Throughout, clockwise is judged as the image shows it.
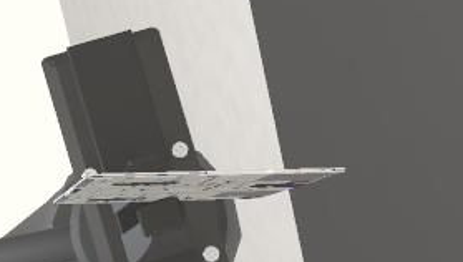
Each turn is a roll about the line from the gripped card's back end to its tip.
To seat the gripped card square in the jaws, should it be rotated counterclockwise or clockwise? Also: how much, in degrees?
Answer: Counterclockwise, 15°
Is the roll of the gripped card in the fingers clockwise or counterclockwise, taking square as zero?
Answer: Clockwise
